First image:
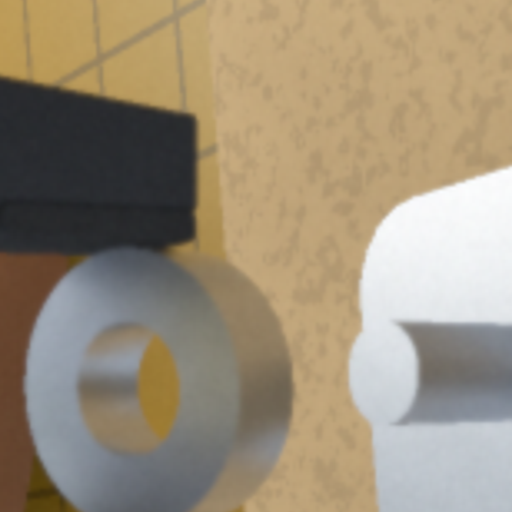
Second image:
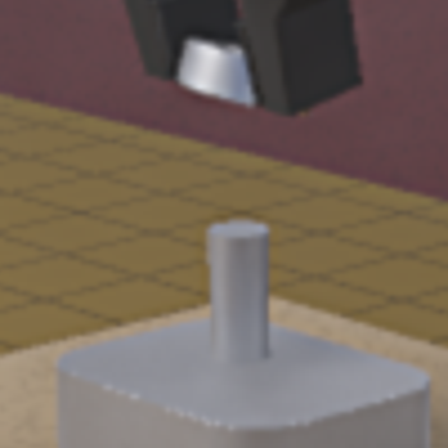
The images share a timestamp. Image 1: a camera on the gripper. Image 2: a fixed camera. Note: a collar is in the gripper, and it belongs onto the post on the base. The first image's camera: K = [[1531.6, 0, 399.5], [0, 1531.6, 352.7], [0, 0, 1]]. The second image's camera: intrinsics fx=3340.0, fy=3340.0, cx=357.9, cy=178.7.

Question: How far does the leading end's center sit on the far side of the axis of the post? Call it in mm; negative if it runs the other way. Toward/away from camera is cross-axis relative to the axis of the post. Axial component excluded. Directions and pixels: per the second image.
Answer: -0.5
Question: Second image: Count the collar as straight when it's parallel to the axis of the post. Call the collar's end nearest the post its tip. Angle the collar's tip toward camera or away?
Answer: away
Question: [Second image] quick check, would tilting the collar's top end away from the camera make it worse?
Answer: yes
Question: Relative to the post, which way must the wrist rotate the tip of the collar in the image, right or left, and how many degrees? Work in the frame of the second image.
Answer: Right, 14.4 degrees
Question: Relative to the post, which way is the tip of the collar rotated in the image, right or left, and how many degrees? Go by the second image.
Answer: Left, 14.4 degrees
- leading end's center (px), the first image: (186, 385)
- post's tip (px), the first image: (382, 373)
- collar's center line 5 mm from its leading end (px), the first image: (145, 388)
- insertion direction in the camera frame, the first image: [0.74, 0.01, 0.67]
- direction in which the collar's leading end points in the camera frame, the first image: [0.53, -0.02, 0.85]
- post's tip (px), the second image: (238, 229)
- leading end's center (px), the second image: (243, 97)
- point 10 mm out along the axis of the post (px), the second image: (238, 169)
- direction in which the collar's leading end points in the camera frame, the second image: [-0.24, 0.97, 0.10]
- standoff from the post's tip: 22.0 mm
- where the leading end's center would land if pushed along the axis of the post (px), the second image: (245, 230)
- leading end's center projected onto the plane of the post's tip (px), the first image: (387, 383)
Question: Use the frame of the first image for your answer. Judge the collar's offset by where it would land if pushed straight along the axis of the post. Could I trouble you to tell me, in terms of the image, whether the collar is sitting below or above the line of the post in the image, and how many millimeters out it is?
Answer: Below, 1.0 mm
